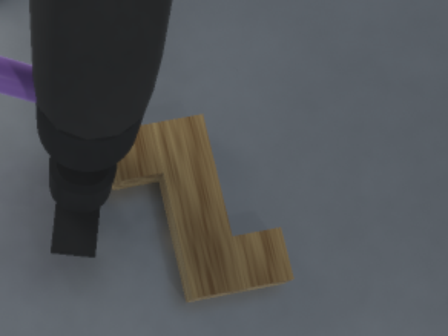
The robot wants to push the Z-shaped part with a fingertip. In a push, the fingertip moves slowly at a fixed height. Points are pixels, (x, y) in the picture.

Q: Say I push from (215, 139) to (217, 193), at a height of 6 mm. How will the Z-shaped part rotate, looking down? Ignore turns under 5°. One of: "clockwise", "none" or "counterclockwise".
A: none
